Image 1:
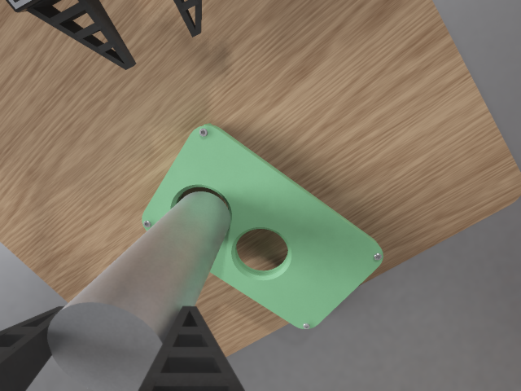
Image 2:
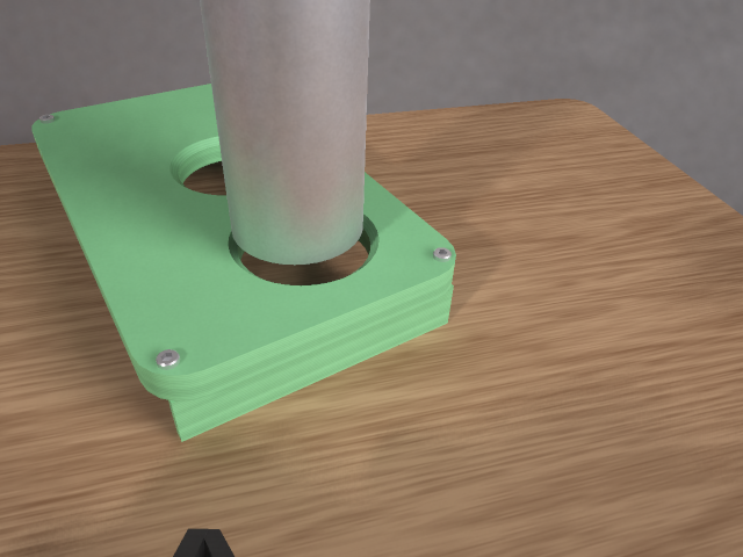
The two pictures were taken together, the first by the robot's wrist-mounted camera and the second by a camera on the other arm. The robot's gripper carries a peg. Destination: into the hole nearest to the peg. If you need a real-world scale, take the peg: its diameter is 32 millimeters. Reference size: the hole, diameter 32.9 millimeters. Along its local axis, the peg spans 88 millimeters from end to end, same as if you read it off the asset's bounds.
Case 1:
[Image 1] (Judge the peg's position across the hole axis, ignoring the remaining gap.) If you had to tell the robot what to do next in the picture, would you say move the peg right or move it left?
I'd say move it left.

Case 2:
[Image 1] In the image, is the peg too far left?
No

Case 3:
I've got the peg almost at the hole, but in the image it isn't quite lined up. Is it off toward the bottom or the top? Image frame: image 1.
bottom

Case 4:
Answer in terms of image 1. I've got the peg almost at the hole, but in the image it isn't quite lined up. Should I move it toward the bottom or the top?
top

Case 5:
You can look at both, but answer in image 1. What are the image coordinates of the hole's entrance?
(201, 214)

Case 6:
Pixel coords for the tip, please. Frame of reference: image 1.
(203, 217)

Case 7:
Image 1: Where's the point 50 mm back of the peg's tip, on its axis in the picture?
(167, 267)

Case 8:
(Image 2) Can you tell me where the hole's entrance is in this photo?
(304, 237)

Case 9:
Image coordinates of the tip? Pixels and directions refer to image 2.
(297, 224)

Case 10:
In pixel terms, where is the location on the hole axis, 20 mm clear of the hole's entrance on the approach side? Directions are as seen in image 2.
(301, 165)

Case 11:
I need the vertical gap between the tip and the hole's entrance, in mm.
2.8 mm

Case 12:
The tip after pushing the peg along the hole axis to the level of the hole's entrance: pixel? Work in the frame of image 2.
(298, 234)

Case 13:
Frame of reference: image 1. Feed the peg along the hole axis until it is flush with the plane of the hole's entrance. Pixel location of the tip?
(204, 215)
